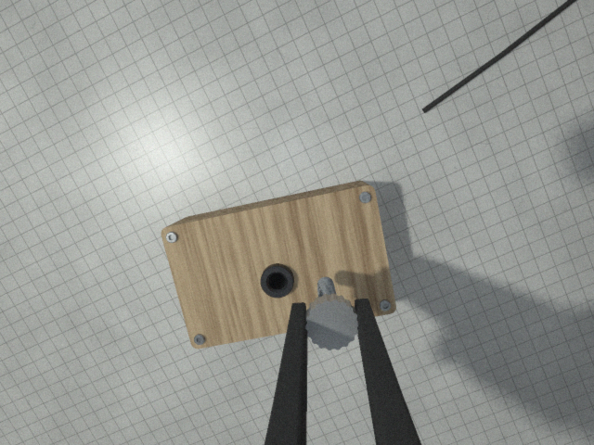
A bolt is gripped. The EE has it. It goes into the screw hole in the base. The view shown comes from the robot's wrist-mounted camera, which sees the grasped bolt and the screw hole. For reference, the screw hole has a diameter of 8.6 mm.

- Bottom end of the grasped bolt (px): (325, 284)
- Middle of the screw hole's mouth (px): (276, 282)
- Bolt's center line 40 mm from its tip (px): (331, 319)
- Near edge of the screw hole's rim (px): (277, 274)
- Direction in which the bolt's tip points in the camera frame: [0.02, -0.17, 0.99]
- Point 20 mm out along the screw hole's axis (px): (272, 296)
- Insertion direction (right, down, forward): [0.04, -0.17, 0.98]
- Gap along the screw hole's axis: 10.8 mm
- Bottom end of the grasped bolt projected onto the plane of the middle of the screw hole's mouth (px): (324, 277)

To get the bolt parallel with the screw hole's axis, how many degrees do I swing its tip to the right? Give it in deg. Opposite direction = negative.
1

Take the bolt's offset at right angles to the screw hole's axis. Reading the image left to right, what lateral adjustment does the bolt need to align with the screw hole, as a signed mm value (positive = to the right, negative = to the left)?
-23.4 mm

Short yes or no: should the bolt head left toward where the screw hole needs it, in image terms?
Yes

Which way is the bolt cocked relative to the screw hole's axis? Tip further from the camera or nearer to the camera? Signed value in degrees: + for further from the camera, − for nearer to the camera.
0

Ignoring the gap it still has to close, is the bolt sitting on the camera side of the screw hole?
Yes

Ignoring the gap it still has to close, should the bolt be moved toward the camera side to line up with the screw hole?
No
